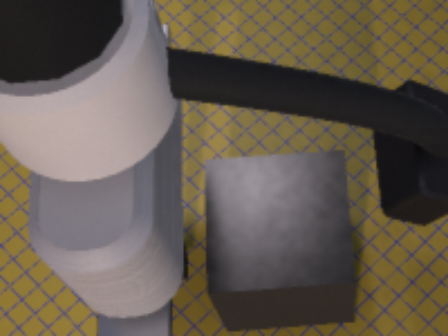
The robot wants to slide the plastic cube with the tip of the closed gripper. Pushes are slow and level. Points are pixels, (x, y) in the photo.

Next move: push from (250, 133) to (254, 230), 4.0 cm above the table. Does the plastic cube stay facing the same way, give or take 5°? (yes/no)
no
